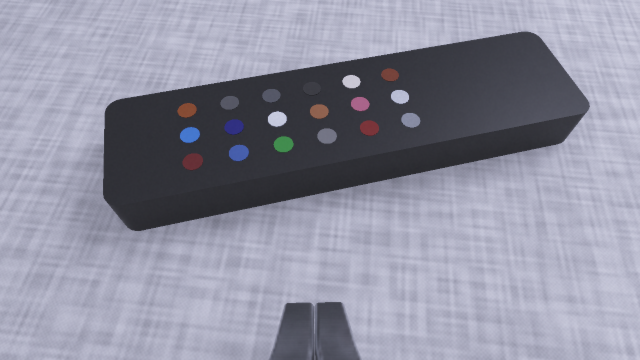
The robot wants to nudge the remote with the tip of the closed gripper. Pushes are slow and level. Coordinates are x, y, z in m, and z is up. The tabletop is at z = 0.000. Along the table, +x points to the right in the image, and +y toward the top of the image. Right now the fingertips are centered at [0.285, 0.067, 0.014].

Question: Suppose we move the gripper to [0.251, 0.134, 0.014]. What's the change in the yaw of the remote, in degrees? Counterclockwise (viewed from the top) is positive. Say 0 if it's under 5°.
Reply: -16

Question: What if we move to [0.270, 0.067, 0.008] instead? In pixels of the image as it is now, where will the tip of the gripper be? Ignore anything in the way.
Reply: [267, 321]

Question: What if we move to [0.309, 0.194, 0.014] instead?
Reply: [370, 30]

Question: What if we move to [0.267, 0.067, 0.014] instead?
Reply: [252, 315]

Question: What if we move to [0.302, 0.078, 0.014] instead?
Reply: [369, 279]
